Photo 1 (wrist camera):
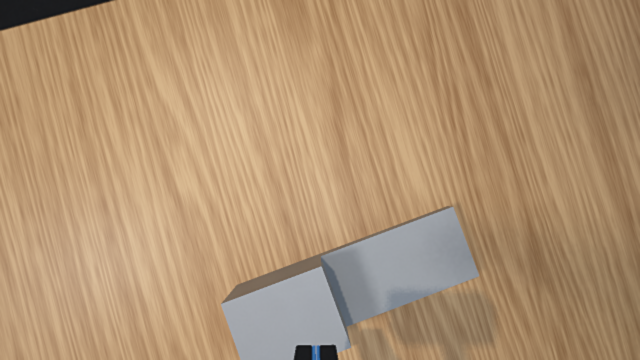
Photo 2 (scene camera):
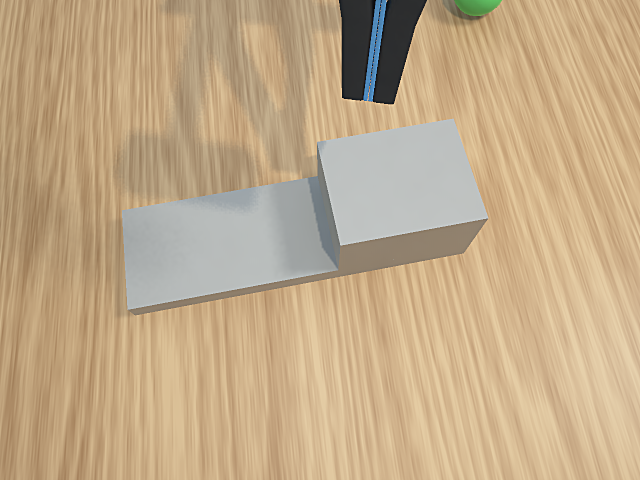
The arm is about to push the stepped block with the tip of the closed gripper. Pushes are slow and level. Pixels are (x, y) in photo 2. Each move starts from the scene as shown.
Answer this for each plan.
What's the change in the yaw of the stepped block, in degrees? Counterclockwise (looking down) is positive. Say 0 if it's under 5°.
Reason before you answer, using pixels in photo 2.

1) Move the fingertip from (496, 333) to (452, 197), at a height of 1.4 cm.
Center of mass: (346, 212)
Looking along the push, its line passes 5.5 cm right of the center of mass.
Pushing on the right turns it counterclockwise.
Answer: 29

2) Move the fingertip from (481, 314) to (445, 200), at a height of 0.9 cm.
Center of mass: (346, 212)
Looking along the push, its line passes 5.3 cm right of the center of mass.
Pushing on the right turns it counterclockwise.
Answer: 32

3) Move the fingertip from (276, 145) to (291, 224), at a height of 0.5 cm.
Center of mass: (346, 212)
Looking along the push, its line passes 2.7 cm right of the center of mass.
Pushing on the right turns it counterclockwise.
Answer: 23

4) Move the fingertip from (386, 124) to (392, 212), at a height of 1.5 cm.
Center of mass: (346, 212)
Looking along the push, its line passes 2.3 cm left of the center of mass.
Pushing on the left turns it clockwise.
Answer: -21

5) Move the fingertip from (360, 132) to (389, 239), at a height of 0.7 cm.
Center of mass: (346, 212)
Looking along the push, its line passes 1.9 cm left of the center of mass.
Pushing on the left turns it clockwise.
Answer: -28

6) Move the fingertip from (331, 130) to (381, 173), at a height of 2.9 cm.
Center of mass: (346, 212)
Looking along the push, its line passes 2.3 cm left of the center of mass.
Pushing on the left turns it clockwise.
Answer: -16
